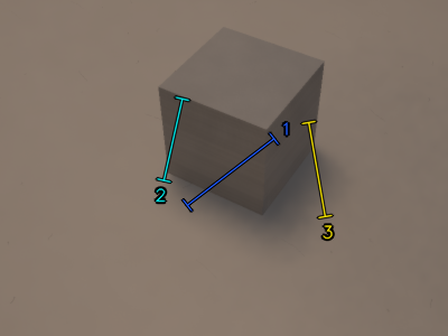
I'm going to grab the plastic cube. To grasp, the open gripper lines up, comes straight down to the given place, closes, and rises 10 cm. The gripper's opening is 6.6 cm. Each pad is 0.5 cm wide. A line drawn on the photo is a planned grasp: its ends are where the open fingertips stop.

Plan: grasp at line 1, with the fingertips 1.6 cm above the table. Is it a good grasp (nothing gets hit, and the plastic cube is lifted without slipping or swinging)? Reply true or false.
false
